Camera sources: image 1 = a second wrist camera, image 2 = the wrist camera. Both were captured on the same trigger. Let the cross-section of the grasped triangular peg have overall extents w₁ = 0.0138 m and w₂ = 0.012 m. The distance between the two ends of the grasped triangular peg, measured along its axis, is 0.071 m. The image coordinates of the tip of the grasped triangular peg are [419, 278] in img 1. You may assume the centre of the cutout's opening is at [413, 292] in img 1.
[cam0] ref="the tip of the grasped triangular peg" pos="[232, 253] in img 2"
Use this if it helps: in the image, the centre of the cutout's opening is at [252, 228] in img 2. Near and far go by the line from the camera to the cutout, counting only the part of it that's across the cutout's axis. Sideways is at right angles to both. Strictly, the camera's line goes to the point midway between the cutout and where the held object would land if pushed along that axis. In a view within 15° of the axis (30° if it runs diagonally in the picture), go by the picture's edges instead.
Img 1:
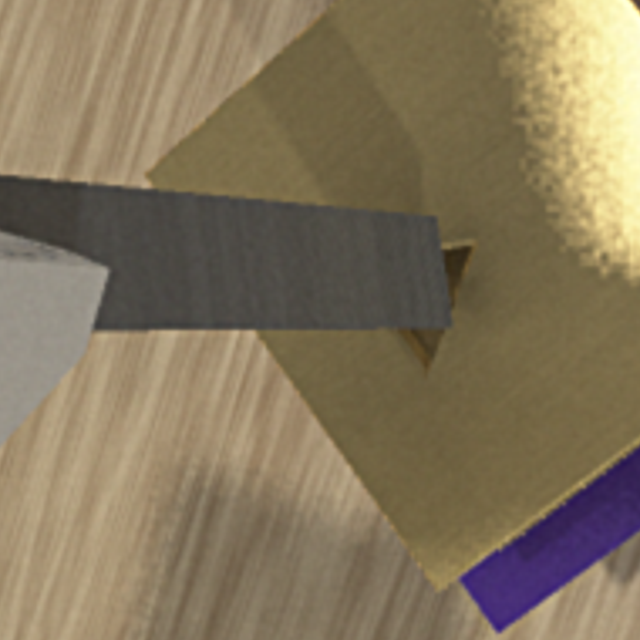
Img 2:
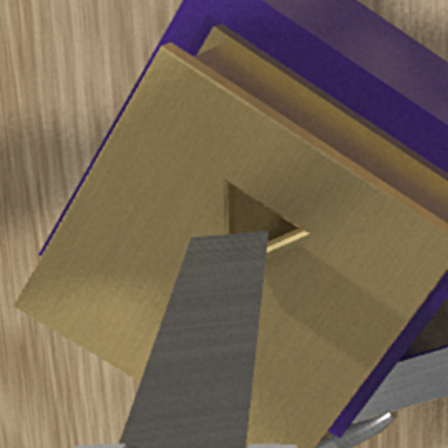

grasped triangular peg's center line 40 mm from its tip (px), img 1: [179, 269]
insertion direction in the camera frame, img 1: [0.29, -0.04, 0.96]
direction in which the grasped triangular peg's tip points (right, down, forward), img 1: [0.53, 0.03, 0.84]
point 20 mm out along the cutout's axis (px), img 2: [212, 275]
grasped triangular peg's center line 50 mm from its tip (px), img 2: [198, 415]
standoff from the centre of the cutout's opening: 5.6 mm
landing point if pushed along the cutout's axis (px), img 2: [242, 241]
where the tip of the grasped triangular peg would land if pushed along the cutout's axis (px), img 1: [435, 276]

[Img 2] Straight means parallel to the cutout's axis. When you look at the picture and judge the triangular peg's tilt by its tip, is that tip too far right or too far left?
The tip is too far left.

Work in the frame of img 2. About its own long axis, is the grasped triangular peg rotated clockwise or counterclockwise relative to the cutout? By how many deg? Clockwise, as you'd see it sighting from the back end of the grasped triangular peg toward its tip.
counterclockwise, 34°

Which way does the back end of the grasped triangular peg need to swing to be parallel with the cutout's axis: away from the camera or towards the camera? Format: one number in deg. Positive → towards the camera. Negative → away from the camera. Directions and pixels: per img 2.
-11

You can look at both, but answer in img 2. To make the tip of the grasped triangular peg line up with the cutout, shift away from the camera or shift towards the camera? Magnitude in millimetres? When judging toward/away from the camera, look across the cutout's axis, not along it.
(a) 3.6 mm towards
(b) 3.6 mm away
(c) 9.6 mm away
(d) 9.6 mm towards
a

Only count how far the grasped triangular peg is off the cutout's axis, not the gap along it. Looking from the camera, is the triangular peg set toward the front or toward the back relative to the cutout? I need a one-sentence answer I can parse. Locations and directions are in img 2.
It is set toward the back.
